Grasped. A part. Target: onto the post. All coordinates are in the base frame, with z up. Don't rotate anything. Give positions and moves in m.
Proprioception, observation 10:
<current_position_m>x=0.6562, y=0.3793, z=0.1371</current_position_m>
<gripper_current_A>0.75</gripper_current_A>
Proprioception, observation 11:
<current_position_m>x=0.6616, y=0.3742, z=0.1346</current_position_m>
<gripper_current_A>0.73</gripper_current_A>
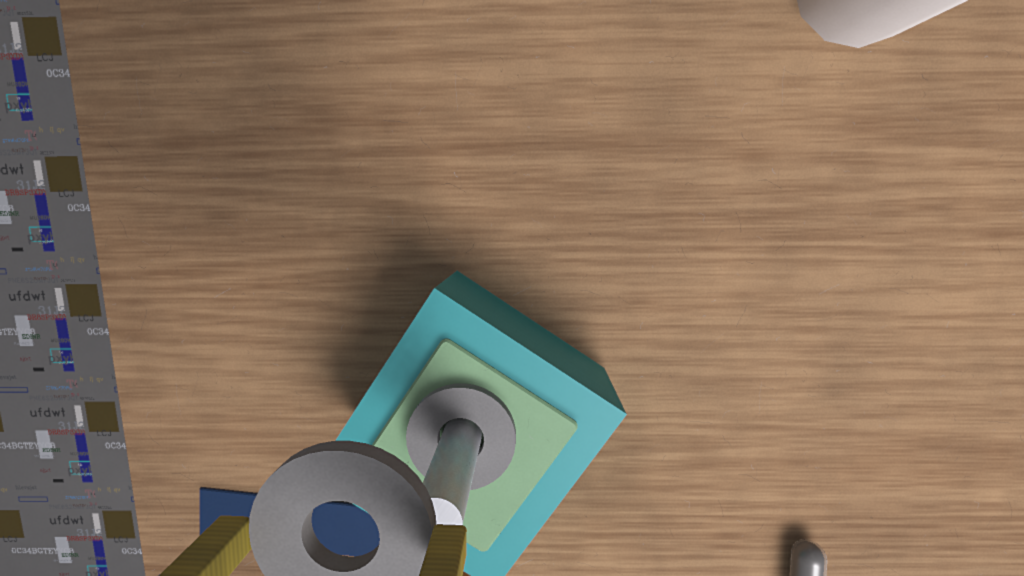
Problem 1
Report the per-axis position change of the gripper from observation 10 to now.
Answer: x=0.0054, y=-0.0051, z=-0.0025
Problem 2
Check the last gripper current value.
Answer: 0.73 A
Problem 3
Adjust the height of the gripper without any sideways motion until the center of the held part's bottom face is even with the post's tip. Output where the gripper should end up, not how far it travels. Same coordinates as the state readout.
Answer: x=0.6616, y=0.3742, z=0.1163
